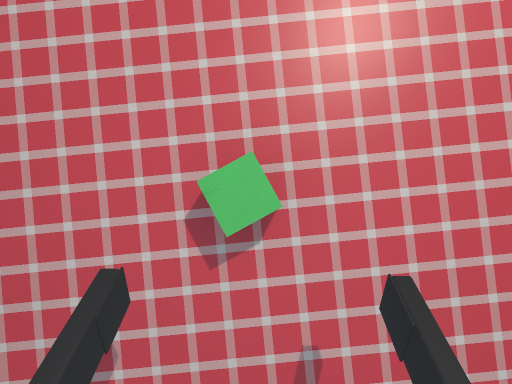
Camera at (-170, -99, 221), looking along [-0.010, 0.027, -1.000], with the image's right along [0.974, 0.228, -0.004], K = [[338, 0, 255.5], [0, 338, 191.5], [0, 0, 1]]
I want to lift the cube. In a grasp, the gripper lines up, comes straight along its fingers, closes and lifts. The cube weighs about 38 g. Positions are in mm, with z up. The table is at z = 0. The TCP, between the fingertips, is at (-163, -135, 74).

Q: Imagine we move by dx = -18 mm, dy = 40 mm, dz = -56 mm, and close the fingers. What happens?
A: It's held firmly, and lifts cleanly.

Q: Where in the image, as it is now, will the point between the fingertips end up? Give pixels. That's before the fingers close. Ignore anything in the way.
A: (241, 191)

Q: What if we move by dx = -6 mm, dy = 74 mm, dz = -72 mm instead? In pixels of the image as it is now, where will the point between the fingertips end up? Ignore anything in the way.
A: (272, 146)
